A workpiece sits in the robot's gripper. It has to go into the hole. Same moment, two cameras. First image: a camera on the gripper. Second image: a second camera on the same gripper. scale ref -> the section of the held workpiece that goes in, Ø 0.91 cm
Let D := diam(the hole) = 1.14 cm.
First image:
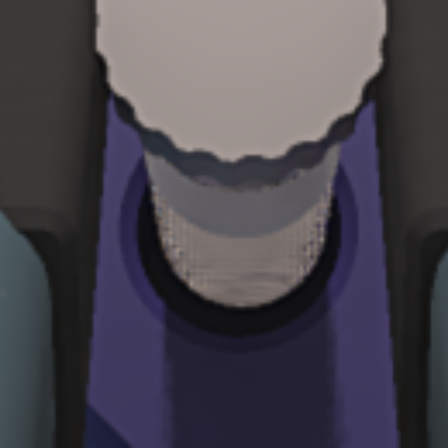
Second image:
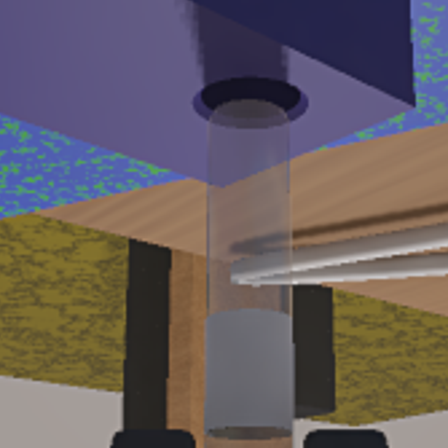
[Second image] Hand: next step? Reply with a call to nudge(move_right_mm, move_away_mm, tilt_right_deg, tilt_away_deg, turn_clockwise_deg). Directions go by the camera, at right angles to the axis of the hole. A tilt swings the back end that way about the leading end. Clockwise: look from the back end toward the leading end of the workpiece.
nudge(0.2, 0.0, 0, 0, 0)
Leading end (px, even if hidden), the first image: (242, 221)
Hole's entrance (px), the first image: (238, 226)
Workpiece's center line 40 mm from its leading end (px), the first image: (241, 58)
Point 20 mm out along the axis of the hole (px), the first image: (238, 157)
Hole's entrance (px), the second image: (250, 104)
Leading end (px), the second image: (248, 115)
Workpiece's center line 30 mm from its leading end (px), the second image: (249, 378)
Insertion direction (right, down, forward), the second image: [0.00, -0.95, 0.32]
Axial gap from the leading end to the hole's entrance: 1.4 mm
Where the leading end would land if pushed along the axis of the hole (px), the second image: (248, 104)
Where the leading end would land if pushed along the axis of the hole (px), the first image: (242, 225)

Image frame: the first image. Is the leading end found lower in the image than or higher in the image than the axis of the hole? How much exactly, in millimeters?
0.0 mm
